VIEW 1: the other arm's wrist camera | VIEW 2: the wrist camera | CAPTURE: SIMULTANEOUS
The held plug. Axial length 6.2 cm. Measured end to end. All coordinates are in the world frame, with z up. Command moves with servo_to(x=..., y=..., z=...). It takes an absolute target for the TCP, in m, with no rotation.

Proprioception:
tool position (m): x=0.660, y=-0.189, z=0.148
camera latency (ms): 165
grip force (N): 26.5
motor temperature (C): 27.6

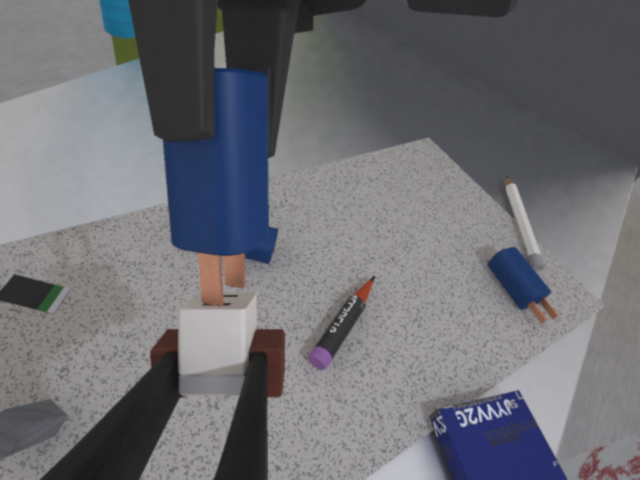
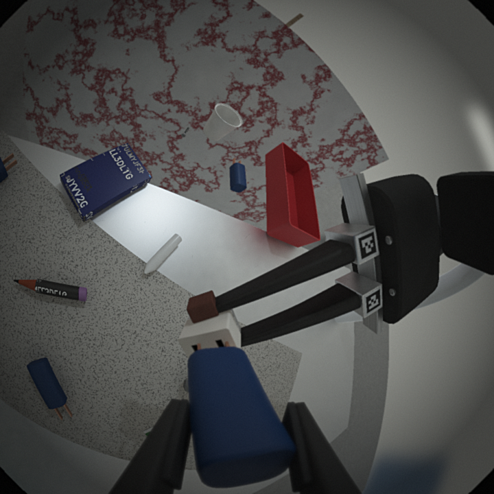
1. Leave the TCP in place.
servo_to(x=0.660, y=-0.189, z=0.148)
